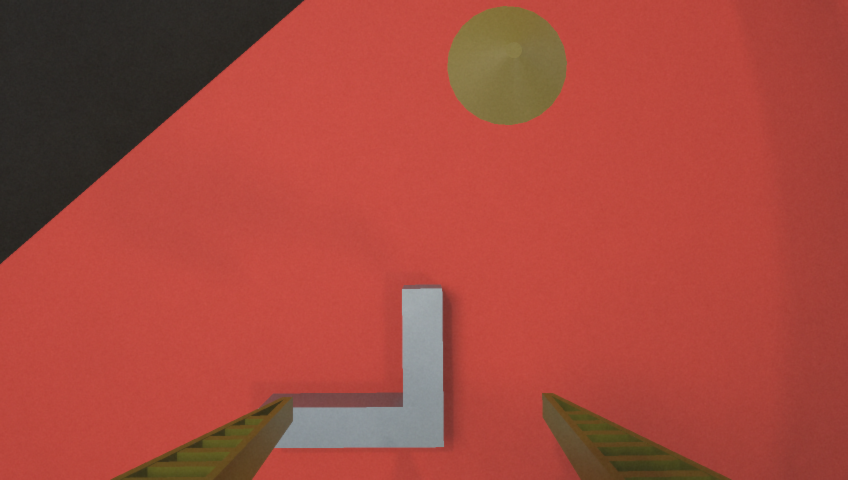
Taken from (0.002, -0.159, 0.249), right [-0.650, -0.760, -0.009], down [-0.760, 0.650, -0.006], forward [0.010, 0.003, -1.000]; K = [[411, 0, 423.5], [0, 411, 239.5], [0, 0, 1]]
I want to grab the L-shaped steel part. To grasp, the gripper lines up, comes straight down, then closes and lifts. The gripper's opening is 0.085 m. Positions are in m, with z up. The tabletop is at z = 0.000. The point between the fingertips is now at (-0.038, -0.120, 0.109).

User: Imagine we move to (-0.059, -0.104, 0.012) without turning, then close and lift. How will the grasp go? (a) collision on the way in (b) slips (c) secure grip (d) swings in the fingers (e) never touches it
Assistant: c

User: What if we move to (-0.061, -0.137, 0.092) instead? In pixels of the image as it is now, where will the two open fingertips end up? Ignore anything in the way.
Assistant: (379, 407) and (602, 404)

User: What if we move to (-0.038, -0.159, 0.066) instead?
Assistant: (390, 312) and (581, 309)

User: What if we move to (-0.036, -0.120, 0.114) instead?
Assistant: (284, 410) and (542, 406)

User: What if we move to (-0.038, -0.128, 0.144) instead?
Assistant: (272, 442) and (604, 438)
